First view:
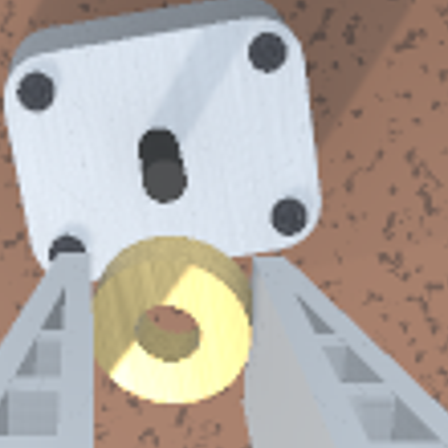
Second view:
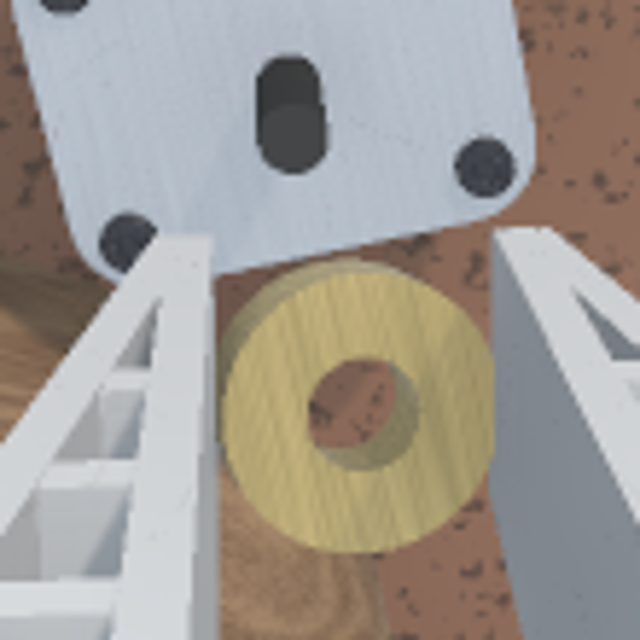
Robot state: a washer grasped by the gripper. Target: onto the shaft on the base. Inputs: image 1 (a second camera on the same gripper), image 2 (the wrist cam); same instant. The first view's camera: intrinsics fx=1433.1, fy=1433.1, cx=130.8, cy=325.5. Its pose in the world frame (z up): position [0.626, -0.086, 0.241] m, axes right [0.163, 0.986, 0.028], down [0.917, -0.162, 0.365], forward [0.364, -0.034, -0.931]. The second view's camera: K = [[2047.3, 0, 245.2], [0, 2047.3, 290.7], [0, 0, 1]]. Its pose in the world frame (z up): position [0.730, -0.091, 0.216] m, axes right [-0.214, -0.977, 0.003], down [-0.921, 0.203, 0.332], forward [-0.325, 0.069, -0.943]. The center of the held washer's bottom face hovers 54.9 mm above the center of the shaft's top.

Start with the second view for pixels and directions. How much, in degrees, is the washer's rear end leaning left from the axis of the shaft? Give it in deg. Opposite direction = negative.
-11
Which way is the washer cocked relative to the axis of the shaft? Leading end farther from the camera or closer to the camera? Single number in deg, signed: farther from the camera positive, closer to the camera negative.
9
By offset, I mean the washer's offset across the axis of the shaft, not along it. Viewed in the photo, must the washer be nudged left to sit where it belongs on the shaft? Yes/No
Yes
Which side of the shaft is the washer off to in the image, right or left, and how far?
Right, 1.5 mm
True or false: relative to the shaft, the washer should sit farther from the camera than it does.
False
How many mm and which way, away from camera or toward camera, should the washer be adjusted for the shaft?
1.8 mm toward the camera.
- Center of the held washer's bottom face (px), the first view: [175, 305]
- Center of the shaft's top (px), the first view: [164, 181]
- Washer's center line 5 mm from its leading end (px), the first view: [169, 329]
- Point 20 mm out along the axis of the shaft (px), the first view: [172, 223]
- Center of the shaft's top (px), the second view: [293, 139]
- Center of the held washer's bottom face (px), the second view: [341, 394]
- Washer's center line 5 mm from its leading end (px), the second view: [360, 411]
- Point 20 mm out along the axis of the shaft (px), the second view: [299, 206]
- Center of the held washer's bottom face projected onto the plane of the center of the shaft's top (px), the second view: [312, 157]
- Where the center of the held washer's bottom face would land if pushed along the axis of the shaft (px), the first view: [153, 170]
